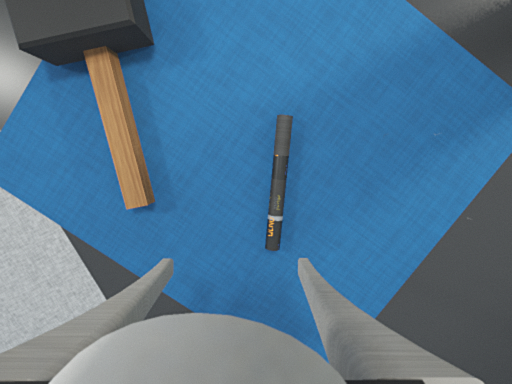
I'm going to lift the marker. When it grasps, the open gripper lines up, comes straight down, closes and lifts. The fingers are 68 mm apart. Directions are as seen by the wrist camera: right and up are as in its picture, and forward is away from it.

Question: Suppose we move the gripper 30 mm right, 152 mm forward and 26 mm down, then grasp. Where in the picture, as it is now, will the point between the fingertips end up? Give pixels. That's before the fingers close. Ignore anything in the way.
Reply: (273, 252)

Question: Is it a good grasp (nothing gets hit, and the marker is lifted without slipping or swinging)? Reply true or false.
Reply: false
